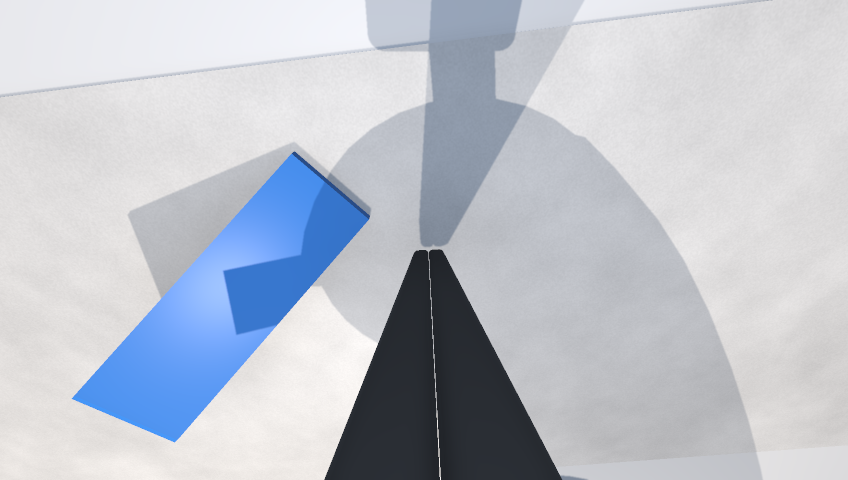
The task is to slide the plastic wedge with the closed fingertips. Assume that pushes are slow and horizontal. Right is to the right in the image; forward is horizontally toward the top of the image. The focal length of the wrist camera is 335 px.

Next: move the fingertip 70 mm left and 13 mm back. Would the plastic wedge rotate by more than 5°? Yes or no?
Yes

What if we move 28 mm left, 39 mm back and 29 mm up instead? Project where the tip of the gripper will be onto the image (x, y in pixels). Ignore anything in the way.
[349, 405]
